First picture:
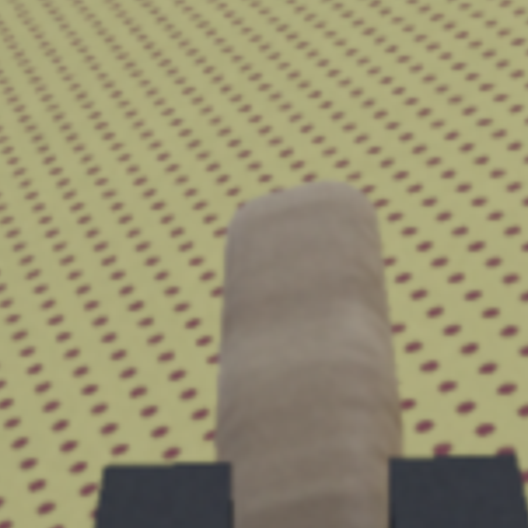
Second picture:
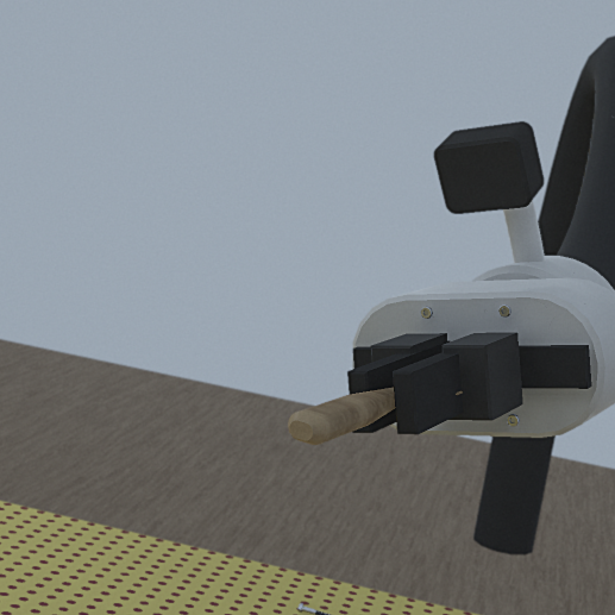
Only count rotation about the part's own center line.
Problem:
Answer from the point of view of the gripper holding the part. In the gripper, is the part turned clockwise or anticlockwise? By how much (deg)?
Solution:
13.9° anticlockwise
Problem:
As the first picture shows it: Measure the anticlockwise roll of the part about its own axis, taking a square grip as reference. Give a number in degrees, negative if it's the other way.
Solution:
13.9
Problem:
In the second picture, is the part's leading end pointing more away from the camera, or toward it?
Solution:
Toward
